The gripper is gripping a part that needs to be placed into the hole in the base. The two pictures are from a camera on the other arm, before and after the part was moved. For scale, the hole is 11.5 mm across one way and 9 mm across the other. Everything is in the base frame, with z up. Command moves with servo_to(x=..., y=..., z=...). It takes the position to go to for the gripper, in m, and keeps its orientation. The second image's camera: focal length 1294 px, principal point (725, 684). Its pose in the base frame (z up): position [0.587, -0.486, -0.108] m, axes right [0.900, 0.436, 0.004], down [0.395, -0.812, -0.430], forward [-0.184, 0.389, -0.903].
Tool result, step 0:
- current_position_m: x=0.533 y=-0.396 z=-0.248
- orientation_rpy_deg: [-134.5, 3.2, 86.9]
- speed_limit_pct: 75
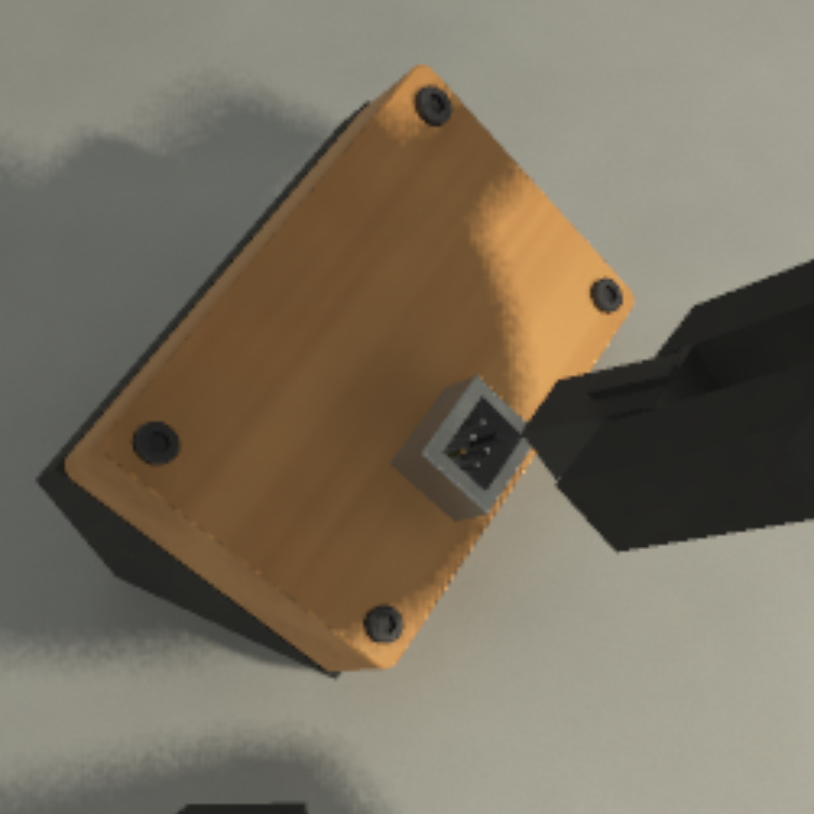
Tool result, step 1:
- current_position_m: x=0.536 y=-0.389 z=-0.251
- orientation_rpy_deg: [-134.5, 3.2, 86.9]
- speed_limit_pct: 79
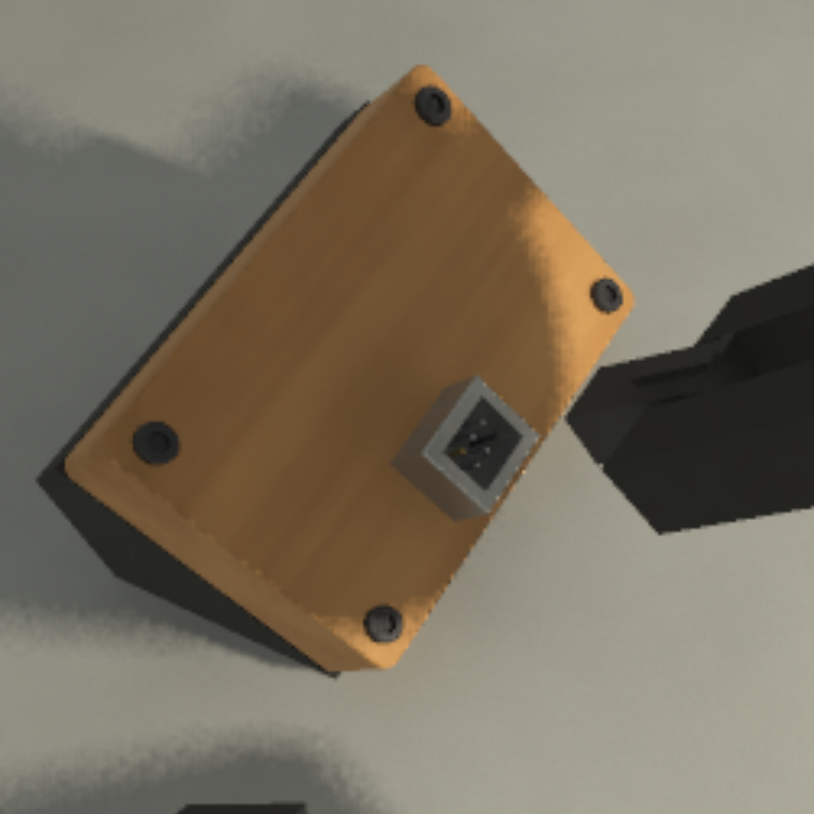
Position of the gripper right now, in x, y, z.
x=0.536 y=-0.389 z=-0.251

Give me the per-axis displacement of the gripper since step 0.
x=0.003 y=0.007 z=-0.003

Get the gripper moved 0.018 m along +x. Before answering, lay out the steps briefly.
Now at x=0.536 y=-0.389 z=-0.251
Move by x=0.018 y=0.000 z=0.000
x: 0.536 + 0.018 = 0.554
y: -0.389 + 0.000 = -0.389
z: -0.251 + 0.000 = -0.251
Final answer: servo_to(x=0.554, y=-0.389, z=-0.251)
